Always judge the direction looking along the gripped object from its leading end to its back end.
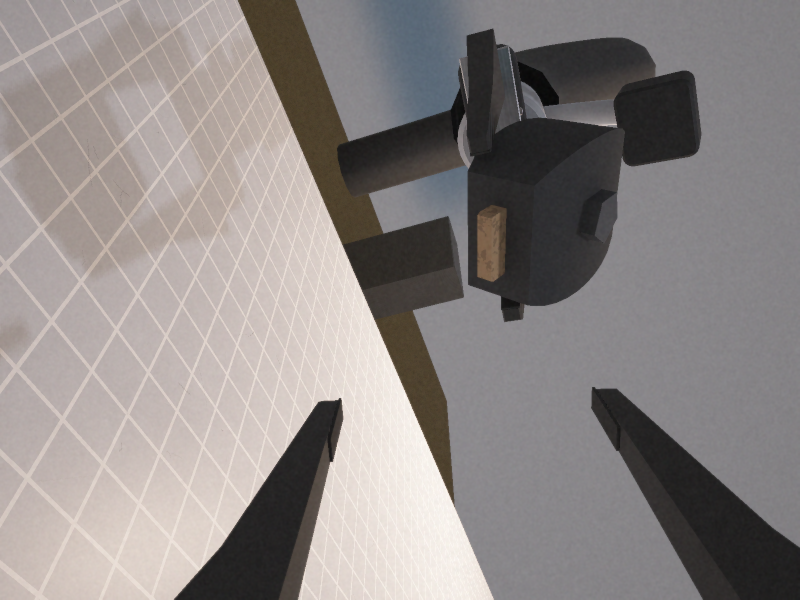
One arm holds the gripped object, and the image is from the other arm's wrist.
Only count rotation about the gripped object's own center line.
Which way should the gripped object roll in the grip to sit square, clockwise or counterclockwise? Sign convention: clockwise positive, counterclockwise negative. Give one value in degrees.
-13.2
